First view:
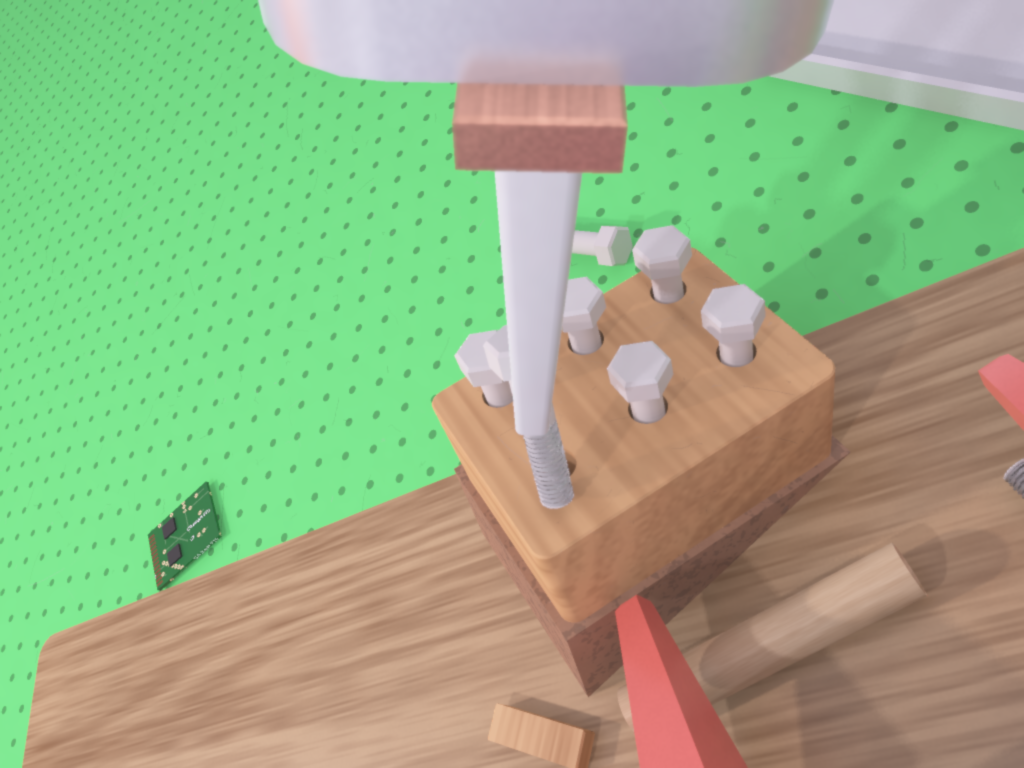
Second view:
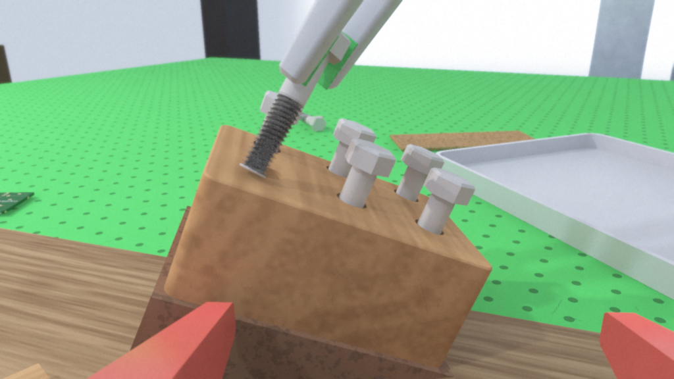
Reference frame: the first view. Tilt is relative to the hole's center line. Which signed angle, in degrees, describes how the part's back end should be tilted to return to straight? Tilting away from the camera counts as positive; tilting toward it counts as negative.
-17°

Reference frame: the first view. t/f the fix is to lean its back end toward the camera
true

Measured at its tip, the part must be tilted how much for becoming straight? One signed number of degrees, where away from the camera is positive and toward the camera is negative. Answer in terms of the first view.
+17°

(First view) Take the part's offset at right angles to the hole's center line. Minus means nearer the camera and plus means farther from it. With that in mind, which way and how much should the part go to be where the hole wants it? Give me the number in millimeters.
+9 mm

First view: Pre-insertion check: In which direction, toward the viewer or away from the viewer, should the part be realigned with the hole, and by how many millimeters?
Away from the viewer, 9 mm

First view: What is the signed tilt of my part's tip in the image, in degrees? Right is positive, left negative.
-6°
